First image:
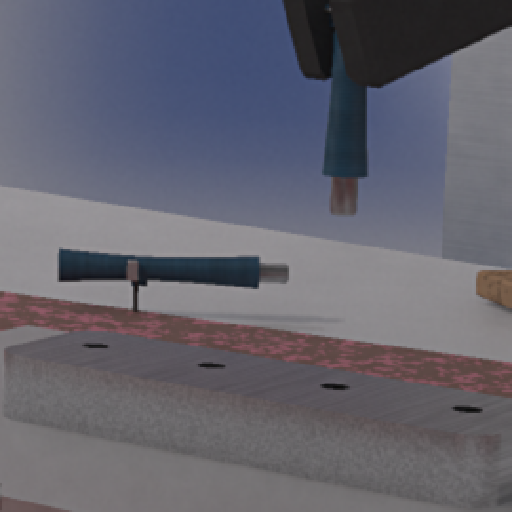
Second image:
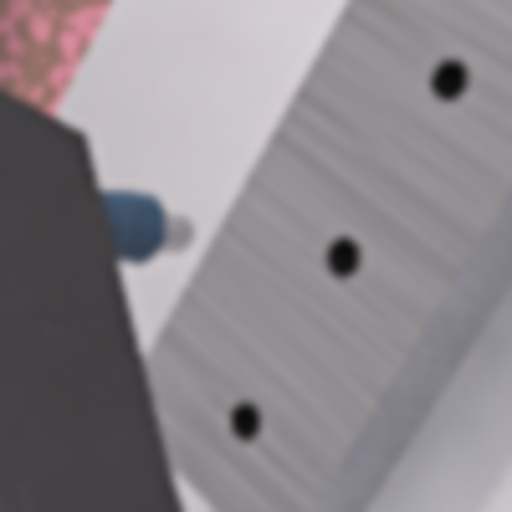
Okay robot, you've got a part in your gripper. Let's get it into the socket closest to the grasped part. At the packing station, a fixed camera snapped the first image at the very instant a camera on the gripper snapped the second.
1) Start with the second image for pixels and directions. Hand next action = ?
It's lined up and straight, so push it straight in.
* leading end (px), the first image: [343, 214]
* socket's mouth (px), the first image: [334, 386]
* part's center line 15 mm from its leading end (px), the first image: [348, 111]
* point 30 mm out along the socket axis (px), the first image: [344, 182]
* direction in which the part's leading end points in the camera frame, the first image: [-0.02, 0.99, 0.12]
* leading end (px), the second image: [181, 234]
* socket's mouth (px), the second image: [343, 257]
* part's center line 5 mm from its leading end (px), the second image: [144, 228]
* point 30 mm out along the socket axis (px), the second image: [146, 229]
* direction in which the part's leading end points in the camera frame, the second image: [0.74, 0.13, 0.66]
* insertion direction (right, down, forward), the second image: [0.74, 0.12, 0.66]
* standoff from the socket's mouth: 25.3 mm
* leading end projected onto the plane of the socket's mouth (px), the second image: [344, 257]
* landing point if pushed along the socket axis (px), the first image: [334, 386]
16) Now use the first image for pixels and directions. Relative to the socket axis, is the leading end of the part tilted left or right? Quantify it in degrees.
0 deg
